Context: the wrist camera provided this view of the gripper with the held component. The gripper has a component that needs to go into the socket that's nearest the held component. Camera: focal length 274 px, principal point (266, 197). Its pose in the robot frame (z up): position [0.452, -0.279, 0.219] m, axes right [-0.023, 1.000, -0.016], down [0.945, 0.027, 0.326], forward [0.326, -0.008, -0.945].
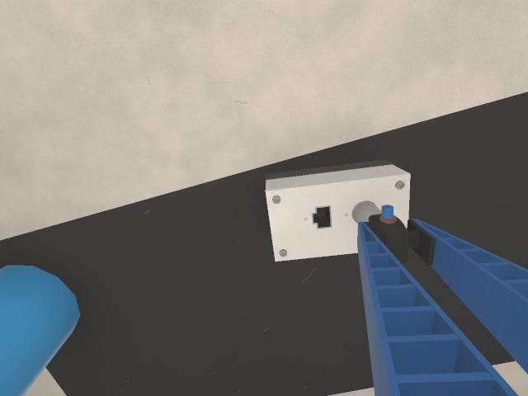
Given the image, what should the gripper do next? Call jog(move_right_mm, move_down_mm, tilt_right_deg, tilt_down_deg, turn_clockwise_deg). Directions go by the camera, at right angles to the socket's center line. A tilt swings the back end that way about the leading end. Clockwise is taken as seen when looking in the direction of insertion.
jog(0.0, 0.3, 0, 0, 0)

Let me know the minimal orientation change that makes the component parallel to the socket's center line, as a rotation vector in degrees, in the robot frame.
[0, 0, 0]

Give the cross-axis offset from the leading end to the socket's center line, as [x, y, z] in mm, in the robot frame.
[0.3, 0.0, 0.0]

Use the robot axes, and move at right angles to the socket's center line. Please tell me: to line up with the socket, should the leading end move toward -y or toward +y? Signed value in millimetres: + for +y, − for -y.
0.0

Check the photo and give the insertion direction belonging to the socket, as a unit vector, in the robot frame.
[0.00, 0.00, -1.00]

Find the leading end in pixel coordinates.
(364, 212)

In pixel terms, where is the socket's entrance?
(364, 212)

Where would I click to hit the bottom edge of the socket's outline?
(363, 224)

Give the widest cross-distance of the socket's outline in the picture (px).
27

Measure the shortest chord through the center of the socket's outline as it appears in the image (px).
23

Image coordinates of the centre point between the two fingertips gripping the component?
(386, 231)

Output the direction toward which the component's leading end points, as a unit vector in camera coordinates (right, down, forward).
[0.02, -0.33, 0.95]

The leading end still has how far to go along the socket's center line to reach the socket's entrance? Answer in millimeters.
0.2 mm

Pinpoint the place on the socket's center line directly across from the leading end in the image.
(364, 212)

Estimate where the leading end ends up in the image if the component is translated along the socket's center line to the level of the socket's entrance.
(364, 212)
